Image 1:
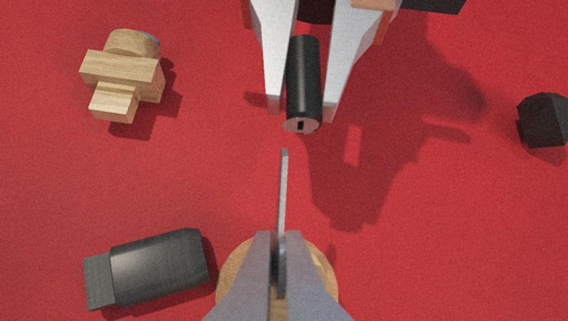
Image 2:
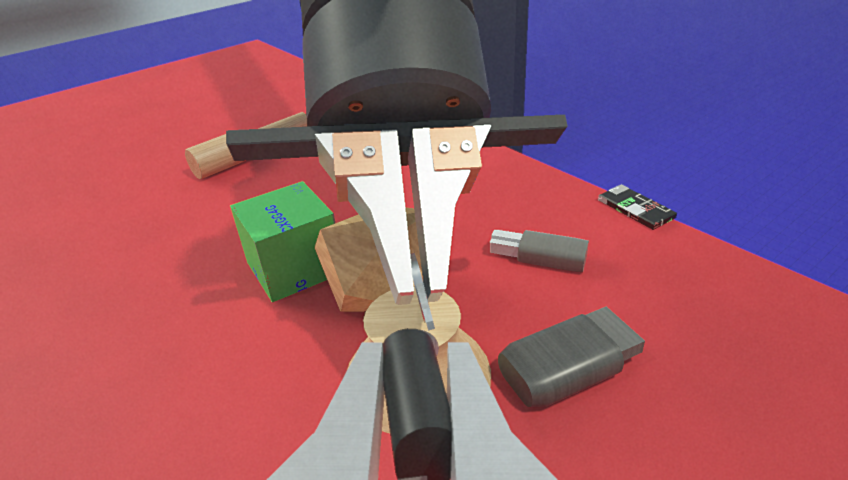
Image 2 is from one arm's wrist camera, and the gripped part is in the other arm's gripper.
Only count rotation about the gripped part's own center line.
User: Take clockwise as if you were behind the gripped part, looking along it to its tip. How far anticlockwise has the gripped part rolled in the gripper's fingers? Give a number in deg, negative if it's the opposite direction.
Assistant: -11
